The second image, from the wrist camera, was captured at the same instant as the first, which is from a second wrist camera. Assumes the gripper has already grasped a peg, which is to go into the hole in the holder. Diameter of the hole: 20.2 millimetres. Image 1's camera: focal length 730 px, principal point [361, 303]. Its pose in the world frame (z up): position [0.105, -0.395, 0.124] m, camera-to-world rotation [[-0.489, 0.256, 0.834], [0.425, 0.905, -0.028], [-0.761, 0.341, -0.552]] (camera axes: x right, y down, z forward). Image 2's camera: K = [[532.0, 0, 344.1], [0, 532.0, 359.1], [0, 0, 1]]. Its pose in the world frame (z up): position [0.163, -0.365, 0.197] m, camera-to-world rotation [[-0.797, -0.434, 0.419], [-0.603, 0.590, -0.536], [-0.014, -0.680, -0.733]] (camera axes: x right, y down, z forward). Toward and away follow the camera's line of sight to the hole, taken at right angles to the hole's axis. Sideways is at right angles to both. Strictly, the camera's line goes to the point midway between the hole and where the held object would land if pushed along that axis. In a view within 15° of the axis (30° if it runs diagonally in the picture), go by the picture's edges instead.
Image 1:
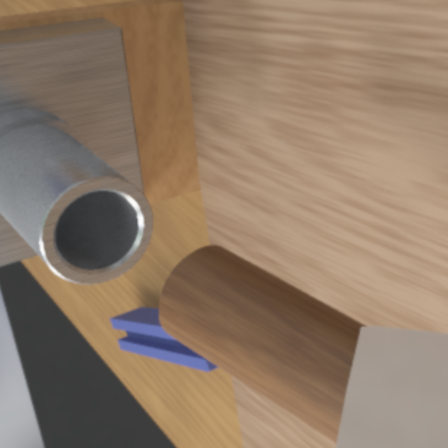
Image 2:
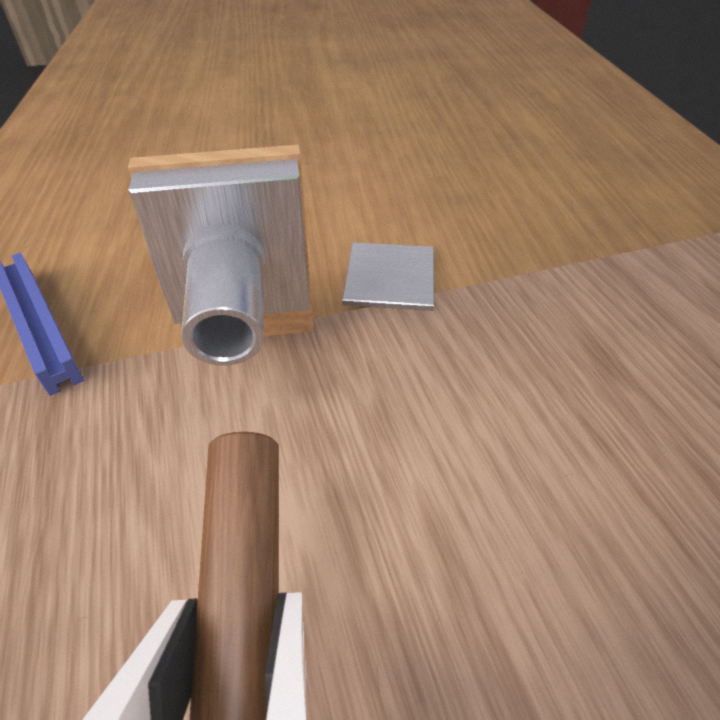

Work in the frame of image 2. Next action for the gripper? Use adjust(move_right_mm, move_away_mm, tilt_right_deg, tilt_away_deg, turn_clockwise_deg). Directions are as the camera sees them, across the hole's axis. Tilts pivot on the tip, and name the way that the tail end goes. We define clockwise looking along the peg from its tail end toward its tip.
adjust(-6.3, 0.0, 2, -14, 0)
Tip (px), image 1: [194, 289]
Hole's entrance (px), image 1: [100, 232]
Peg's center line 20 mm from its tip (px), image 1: [271, 335]
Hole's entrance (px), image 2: [223, 338]
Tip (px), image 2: [244, 443]
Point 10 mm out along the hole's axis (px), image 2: [222, 360]
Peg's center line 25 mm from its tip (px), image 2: [241, 532]
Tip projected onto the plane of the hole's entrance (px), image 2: [242, 339]
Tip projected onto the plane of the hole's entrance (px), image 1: [100, 207]
